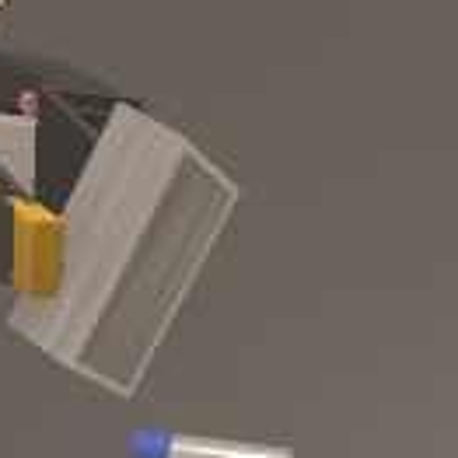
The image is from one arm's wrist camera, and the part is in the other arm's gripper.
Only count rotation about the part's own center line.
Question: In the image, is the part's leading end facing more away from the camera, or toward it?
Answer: toward
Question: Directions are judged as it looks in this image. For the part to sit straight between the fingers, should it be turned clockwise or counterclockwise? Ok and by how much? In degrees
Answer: 29° counterclockwise
